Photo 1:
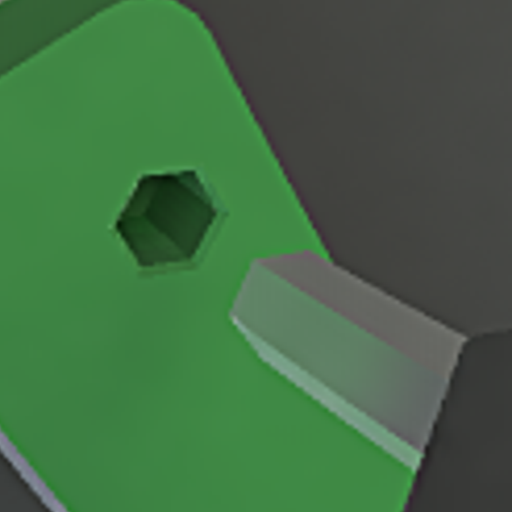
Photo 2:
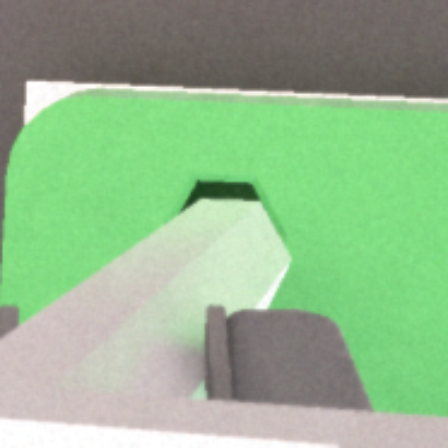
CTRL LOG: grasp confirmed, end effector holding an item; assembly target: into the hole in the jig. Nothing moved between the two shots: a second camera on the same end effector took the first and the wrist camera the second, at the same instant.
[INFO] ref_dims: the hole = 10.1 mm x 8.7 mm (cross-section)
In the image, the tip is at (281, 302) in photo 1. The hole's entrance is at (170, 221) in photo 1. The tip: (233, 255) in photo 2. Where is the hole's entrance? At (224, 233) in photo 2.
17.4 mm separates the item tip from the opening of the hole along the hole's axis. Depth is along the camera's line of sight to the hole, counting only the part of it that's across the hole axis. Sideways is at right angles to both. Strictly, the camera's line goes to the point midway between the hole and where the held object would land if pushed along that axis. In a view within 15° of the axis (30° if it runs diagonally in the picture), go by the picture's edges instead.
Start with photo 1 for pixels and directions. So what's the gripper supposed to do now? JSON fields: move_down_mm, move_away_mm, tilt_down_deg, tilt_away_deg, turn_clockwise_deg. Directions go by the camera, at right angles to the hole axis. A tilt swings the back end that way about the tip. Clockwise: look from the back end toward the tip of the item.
{"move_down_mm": 0.9, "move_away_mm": -1.0, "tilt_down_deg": 3, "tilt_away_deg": 10, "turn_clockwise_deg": 2}
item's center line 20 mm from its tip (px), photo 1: (409, 385)
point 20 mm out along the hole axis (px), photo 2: (223, 276)
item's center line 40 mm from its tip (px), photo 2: (104, 386)
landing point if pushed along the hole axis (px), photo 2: (231, 221)
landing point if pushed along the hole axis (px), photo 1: (183, 220)
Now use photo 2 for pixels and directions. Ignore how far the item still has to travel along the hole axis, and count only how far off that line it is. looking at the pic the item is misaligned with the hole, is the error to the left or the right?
to the right
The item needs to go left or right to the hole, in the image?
Left
